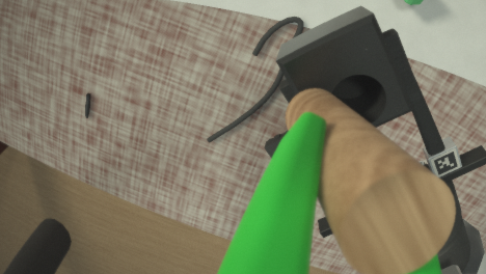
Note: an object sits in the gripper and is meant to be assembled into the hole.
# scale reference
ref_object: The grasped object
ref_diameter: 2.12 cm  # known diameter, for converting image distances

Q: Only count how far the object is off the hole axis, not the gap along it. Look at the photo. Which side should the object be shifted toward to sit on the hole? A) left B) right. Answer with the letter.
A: B
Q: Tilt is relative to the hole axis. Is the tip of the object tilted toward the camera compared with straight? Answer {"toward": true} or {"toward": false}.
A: {"toward": false}
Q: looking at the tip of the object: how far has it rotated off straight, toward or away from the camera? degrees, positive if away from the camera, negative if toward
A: +7°
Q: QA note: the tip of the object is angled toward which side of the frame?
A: Left
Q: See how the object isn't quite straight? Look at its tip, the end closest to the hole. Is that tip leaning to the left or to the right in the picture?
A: Left
